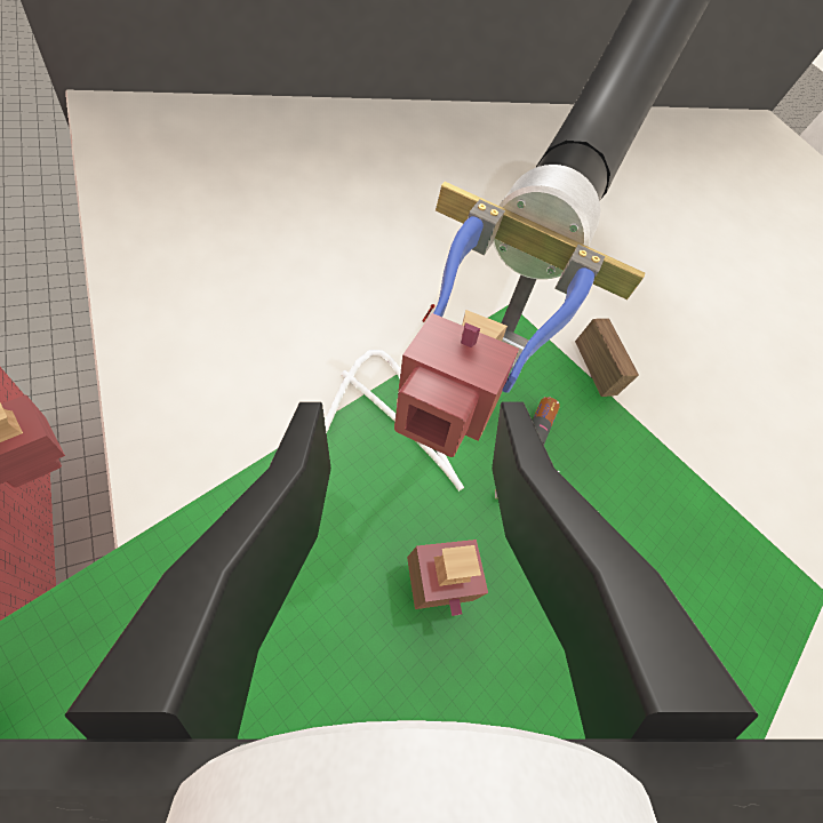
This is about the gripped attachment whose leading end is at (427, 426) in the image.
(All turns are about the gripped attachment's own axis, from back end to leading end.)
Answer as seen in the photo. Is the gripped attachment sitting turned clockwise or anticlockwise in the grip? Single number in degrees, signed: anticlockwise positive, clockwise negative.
5
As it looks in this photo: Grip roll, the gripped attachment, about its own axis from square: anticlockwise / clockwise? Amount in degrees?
Anticlockwise, 5 deg
